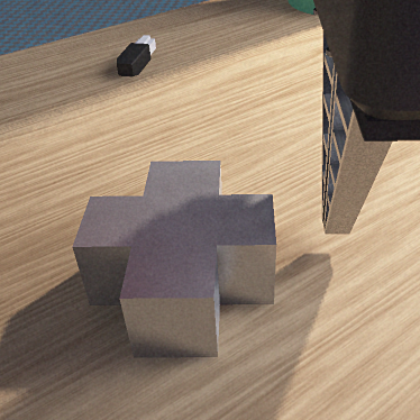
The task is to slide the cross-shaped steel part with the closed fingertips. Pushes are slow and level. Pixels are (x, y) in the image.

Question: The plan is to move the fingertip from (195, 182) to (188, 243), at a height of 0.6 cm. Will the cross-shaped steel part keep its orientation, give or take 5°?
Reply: Yes.
